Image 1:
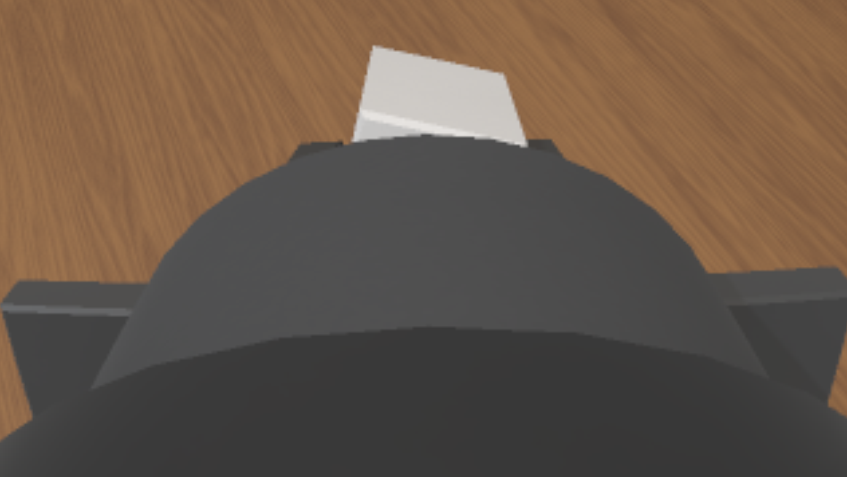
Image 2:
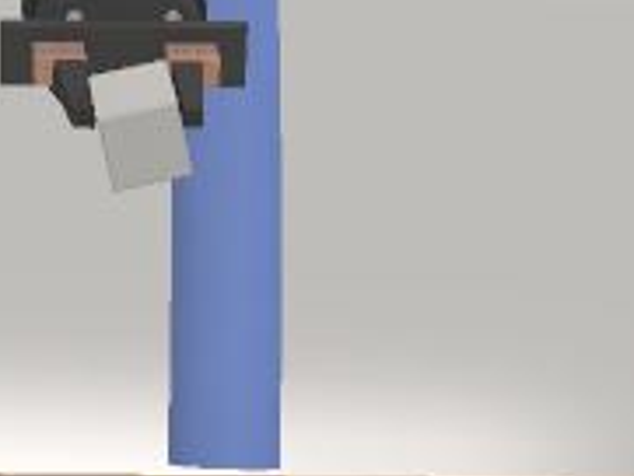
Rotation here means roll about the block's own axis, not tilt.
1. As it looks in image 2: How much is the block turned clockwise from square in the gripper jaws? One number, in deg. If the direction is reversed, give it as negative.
-14
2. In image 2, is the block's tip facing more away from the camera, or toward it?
toward
